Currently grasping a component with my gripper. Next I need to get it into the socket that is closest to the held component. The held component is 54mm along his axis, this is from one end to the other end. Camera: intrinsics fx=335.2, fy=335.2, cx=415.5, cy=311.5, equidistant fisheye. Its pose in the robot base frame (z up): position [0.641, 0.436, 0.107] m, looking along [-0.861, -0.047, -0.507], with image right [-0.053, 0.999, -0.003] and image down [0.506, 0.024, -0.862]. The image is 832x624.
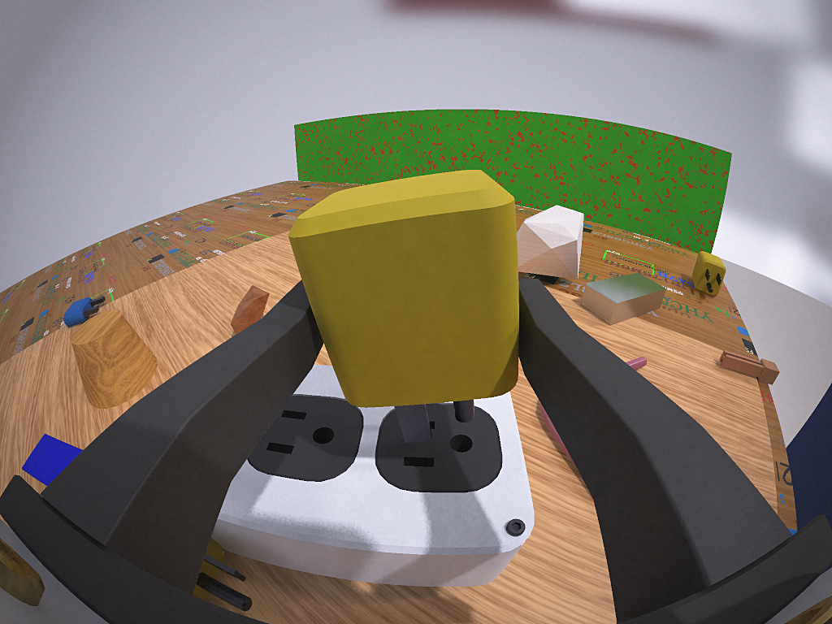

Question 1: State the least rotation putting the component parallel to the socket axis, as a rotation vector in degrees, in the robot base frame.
[-9, 0, 0]
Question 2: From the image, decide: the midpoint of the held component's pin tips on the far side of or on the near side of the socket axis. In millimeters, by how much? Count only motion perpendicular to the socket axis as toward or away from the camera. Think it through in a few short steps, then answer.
Lower end at (441,418), socket at (439,442)
Gap along the axis ≈ 10.0 mm
Pushed straight in, it lands at (439,443)
Its miss has a component of 0.2 px to the near side
Scale that way ≈ 2.94 px/mm
Offset = 0.2 / 2.94 = 0.1 mm
=> Near side, 0.1 mm
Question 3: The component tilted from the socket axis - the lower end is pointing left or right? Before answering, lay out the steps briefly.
Lower end at (441,418)
50 mm back along its center line: (404,211)
If it were straight, that would be at (452,209)
The difference has a component of 47.6 px left
At about 6.01 px/mm, that's 47.6 / 6.01 = 7.9 mm
Its top leans asin(7.9 / 50) = 9° that way, so its lower end points right
=> Right
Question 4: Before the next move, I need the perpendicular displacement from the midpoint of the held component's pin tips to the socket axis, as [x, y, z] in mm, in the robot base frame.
[-0.1, 0.0, 0.0]
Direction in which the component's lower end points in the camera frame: [0.16, 0.86, 0.49]
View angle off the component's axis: 42°
